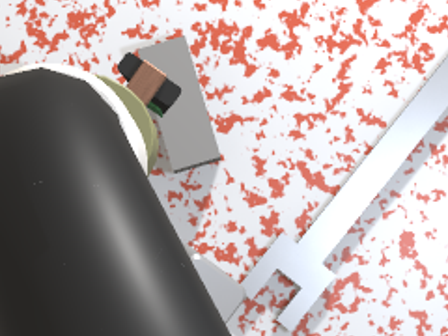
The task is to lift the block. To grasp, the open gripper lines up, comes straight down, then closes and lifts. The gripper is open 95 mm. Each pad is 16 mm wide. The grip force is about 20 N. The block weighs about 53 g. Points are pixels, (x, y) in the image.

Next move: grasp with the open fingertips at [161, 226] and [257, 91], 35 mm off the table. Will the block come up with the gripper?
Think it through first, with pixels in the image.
Way in: clear.
Between the pads: nothing. They close 7 mm short of it.
Answer: No.
